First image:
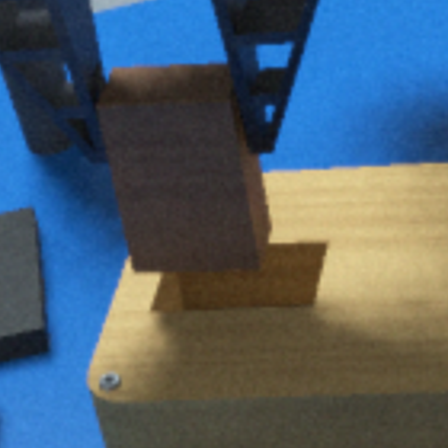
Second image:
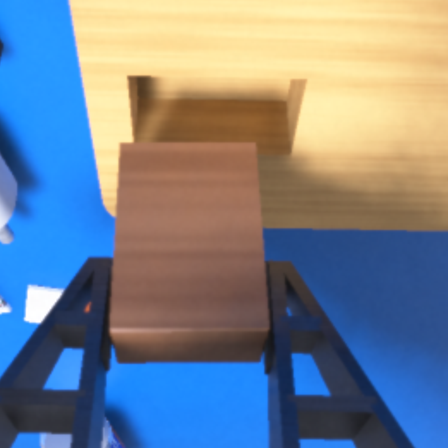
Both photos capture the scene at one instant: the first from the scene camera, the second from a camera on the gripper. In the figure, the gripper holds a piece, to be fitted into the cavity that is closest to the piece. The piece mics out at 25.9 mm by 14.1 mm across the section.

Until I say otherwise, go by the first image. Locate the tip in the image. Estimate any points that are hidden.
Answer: [203, 252]

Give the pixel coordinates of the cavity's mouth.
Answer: [240, 276]

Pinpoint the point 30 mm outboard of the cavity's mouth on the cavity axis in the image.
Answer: [213, 152]

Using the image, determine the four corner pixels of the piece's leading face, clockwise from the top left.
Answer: [149, 234], [270, 231], [259, 270], [135, 273]

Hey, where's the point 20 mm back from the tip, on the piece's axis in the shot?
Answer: [186, 169]

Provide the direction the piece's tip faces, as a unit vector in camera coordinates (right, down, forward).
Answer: [0.13, 0.82, 0.55]

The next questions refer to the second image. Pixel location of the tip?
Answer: [187, 164]

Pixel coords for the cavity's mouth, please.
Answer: [214, 118]

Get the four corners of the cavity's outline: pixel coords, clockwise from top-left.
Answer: [127, 75], [307, 78], [290, 155], [134, 152]

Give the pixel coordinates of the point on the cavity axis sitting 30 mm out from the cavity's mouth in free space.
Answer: [215, 244]

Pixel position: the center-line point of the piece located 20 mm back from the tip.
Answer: [188, 249]

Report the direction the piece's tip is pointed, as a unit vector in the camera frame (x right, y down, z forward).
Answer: [-0.01, -0.87, 0.49]

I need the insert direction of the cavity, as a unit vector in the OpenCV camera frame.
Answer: [0.01, -0.87, 0.49]

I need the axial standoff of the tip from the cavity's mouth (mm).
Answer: 9.0 mm

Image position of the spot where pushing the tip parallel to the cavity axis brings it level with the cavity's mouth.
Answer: [188, 130]

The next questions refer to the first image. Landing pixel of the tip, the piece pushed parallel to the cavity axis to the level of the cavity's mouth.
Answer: [211, 288]

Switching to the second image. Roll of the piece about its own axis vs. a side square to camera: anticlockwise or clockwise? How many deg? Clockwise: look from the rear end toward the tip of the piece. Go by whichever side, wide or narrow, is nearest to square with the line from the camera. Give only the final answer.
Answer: Clockwise, 1°

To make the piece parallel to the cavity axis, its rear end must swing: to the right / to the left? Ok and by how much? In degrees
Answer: Left, 1°

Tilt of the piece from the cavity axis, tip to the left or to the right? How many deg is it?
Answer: Left, 1°

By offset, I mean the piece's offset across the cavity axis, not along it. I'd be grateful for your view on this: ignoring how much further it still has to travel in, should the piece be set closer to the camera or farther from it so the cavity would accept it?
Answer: closer

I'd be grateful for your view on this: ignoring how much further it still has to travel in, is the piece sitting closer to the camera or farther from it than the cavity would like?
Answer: farther

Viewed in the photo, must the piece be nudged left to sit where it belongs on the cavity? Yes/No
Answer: No

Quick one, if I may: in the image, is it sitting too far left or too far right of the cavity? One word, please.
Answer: left

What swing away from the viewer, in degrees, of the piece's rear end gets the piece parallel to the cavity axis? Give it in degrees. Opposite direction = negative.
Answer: 0

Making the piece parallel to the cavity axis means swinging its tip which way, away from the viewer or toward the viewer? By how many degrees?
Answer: 0°
